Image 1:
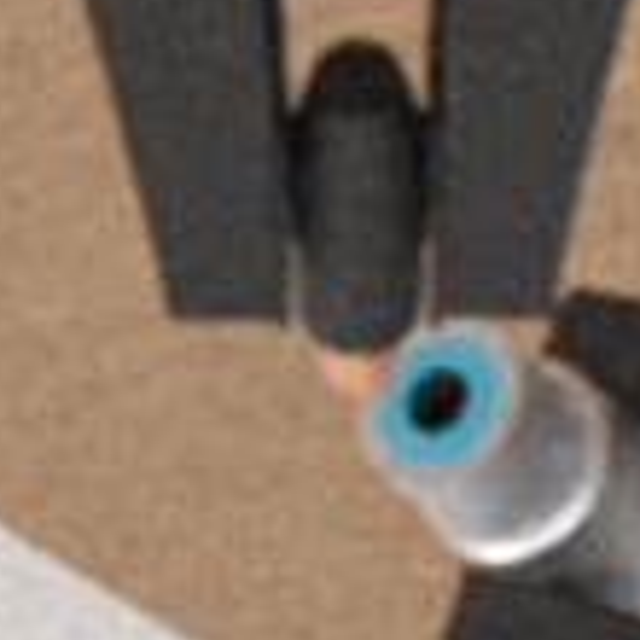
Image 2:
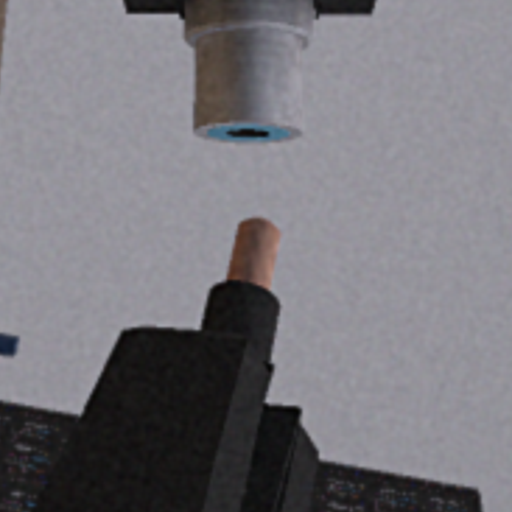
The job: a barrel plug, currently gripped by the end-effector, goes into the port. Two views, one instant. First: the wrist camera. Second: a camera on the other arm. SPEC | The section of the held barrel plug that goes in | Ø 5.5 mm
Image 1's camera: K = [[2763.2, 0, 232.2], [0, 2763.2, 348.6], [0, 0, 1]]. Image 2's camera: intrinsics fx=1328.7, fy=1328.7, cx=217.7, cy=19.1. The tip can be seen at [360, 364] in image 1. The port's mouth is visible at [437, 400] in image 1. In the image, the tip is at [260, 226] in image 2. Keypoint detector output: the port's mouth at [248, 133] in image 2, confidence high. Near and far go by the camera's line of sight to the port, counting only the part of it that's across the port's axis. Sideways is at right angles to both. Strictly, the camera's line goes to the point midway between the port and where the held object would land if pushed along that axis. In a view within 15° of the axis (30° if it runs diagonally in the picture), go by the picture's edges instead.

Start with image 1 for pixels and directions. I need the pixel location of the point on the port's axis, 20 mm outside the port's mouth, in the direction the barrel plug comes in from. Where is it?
[306, 301]

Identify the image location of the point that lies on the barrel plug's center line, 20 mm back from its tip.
[359, 242]

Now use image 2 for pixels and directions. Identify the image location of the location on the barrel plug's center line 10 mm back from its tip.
[245, 294]

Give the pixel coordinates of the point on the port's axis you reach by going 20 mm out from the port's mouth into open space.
[246, 291]

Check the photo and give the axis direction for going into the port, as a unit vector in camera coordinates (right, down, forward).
[0.01, -0.96, 0.28]

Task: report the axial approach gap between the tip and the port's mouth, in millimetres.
12

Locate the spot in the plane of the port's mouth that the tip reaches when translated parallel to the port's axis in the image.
[260, 132]

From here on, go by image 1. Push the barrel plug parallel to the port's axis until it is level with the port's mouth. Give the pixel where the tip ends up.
[436, 421]

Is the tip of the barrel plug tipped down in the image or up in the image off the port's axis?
down

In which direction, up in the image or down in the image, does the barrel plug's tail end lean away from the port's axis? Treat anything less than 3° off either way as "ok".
up

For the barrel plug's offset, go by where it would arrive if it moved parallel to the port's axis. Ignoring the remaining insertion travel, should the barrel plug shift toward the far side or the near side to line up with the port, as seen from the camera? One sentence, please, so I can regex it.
It should shift toward the far side.

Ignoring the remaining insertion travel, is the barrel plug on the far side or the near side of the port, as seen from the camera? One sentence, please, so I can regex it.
It is on the near side.

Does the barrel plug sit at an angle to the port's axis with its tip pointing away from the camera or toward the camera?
away

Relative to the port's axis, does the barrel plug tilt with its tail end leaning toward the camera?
yes

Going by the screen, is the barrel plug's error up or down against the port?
The error is down on the screen.

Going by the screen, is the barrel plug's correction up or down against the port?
The correction is up on the screen.
